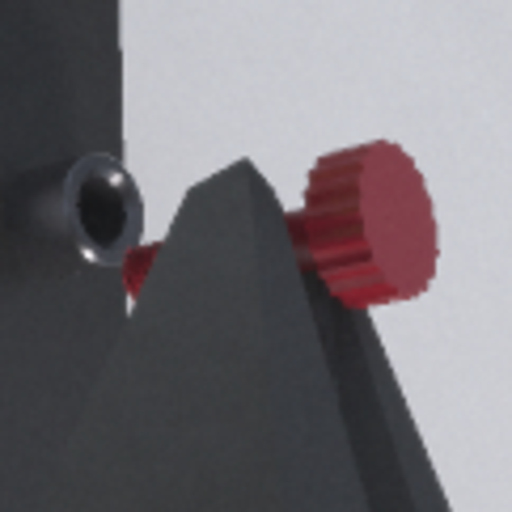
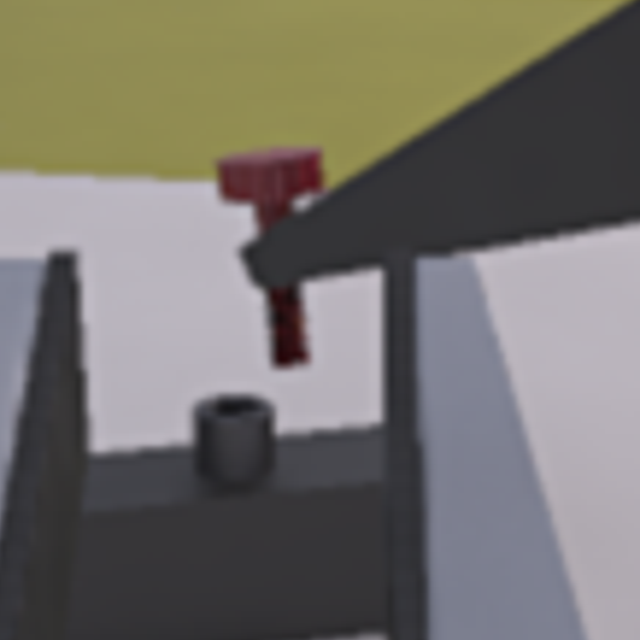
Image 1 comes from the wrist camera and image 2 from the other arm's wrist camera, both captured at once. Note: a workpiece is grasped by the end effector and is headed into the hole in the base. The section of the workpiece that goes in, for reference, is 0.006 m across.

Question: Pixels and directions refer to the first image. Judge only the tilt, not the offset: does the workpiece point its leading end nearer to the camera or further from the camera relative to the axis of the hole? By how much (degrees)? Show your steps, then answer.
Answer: If it were straight, the workpiece would be seen about 47° from end-on
It's seen about 55° from end-on
Its rear end leans 55 - 47 = 8° further from the camera, so its leading end points nearer to the camera
Answer: 8° nearer
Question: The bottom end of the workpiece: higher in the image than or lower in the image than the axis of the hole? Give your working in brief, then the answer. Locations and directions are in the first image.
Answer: Leading end at (138, 276), hole at (107, 208)
Gap along the axis ≈ 5.6 mm
Pushed straight in, it lands at (97, 285)
Its miss has a component of 72.1 px toward the bottom of the picture
Scale that way ≈ 10.15 px/mm
Offset = 72.1 / 10.15 = 7.1 mm
Answer: Lower
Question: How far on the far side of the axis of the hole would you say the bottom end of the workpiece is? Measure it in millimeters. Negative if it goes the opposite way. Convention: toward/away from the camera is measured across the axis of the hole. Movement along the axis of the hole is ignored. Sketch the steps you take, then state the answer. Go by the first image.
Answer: The first image: leading end at (138, 276), hole at (107, 208)
The second image: leading end at (290, 364), hole at (232, 406)
Let g be the gap along the axis, d the offset away from the first image's camera, and s the offset downward in the first image
s ≈ 7.1 mm
In the first image it looks 1.4 mm out along the axis: 0.73 g + 0.69 d - 0.02 s = 1.4
In the second image it looks 5.3 mm out along the axis: 0.95 g + 0.29 d + 0.15 s = 5.3
Solving: g = 5.6 mm, d = -3.7 mm
Answer: -3.7
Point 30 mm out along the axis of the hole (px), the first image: (345, 152)
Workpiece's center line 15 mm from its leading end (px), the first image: (269, 247)
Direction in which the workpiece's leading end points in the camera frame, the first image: [-0.83, 0.18, 0.53]
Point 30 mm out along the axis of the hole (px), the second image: (225, 191)
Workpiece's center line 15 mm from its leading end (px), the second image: (279, 255)
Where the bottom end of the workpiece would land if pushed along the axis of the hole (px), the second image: (291, 404)
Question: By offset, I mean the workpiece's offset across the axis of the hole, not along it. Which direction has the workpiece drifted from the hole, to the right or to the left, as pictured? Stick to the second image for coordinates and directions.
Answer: It has drifted to the right.
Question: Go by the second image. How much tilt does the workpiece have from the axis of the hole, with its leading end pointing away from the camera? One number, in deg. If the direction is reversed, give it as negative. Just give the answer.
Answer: -7
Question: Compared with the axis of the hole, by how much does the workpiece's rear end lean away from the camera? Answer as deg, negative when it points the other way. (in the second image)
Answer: 7
